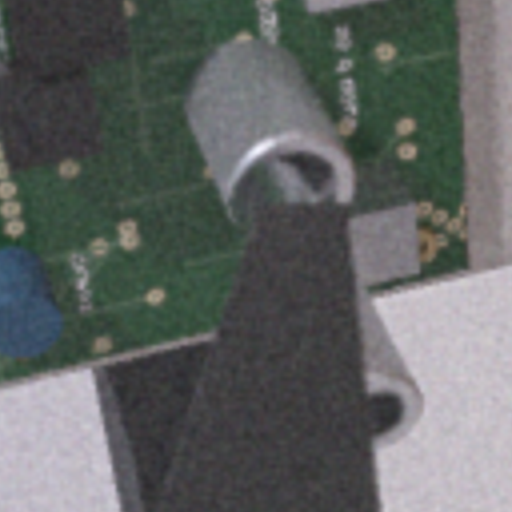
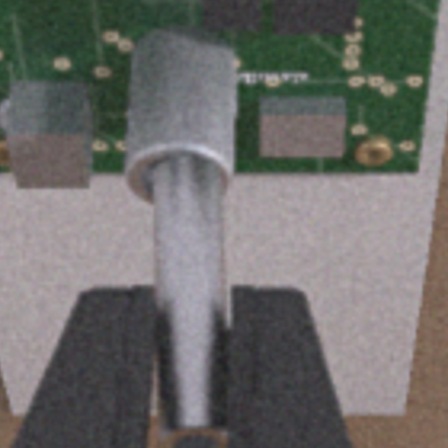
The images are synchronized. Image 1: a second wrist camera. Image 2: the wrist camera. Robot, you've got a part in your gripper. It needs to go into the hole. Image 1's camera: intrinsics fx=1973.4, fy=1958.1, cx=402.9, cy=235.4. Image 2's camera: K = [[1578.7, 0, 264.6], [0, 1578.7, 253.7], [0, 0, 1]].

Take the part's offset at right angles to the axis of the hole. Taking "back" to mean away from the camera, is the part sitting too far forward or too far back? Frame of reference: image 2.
too far forward
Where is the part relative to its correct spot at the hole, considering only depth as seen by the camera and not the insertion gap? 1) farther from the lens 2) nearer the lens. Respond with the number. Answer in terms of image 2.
2
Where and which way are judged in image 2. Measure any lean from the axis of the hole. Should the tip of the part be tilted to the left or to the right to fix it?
The tip should be tilted to the right.
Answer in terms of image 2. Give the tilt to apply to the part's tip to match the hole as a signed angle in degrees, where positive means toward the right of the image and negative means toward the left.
+3°
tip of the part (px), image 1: (268, 197)
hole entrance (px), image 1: (293, 191)
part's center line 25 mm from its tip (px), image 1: (359, 379)
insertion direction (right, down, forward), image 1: [-0.31, -0.56, 0.77]
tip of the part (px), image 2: (187, 176)
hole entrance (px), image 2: (178, 180)
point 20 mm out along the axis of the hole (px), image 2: (172, 356)
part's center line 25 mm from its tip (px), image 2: (194, 404)
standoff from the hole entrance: 1.3 mm
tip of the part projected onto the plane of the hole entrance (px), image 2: (187, 165)
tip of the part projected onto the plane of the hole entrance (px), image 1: (264, 188)
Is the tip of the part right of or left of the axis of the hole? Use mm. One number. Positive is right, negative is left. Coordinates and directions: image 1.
-2.0
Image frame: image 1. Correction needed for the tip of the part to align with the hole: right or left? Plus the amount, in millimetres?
right, 2.0 mm
